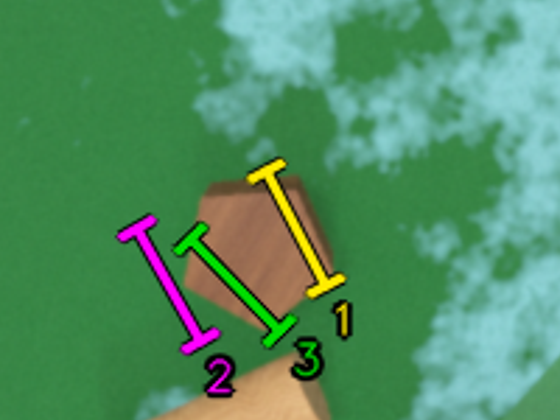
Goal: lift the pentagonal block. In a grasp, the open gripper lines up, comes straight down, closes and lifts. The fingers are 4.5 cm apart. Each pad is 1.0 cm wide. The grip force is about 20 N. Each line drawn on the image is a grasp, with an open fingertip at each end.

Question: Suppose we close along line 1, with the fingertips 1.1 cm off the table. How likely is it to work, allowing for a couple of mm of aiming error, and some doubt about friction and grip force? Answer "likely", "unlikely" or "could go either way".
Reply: likely
